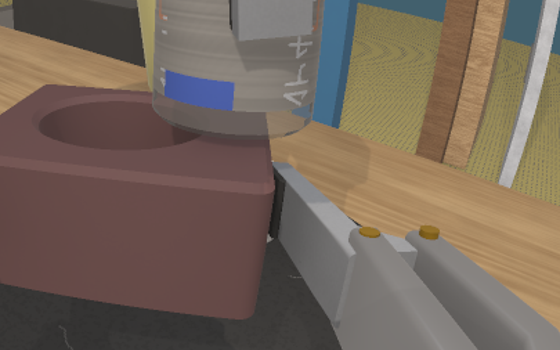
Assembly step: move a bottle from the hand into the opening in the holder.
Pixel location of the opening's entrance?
(120, 117)

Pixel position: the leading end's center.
(232, 114)

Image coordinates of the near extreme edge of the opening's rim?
(109, 146)

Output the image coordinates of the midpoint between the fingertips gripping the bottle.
(238, 0)

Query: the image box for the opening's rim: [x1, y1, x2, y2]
[38, 95, 202, 147]

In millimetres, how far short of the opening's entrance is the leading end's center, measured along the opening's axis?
3 mm

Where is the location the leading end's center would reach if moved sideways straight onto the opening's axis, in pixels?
(121, 107)

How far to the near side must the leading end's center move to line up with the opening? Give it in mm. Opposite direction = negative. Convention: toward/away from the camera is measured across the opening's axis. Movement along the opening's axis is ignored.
0

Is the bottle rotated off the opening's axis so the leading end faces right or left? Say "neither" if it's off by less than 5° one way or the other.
neither
